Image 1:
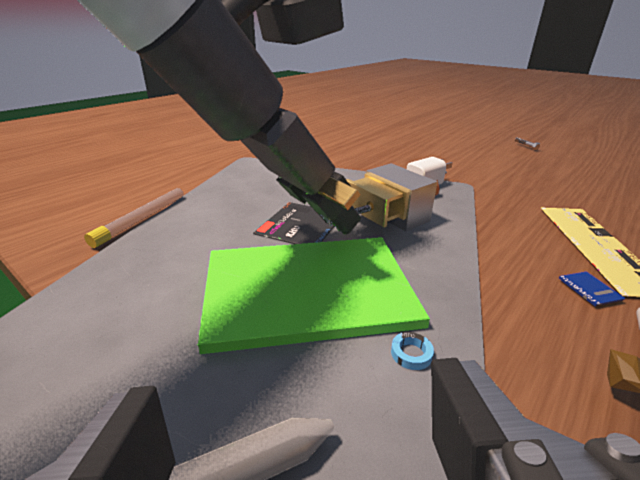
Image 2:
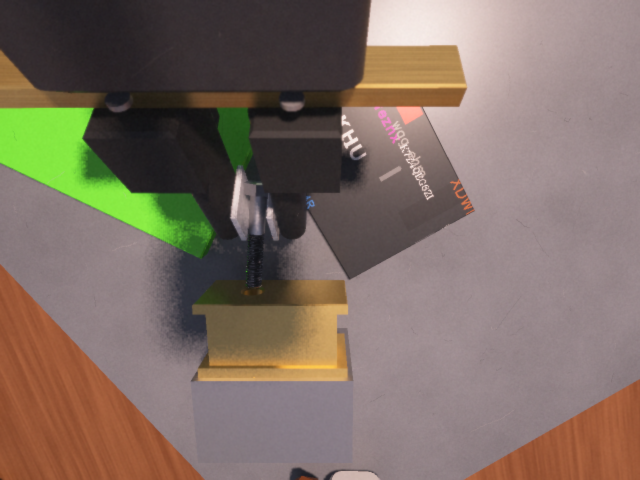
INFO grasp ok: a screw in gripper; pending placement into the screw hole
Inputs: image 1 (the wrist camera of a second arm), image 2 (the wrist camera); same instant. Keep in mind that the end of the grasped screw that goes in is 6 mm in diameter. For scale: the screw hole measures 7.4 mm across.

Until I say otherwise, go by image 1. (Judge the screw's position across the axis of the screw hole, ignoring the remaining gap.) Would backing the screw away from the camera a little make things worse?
Yes

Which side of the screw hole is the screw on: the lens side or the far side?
the far side

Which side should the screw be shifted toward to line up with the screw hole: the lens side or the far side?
the lens side

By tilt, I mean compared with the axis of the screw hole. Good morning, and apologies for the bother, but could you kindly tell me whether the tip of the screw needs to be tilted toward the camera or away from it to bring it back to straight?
Away

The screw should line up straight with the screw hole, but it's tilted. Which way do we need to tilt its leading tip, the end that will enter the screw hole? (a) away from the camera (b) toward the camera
a
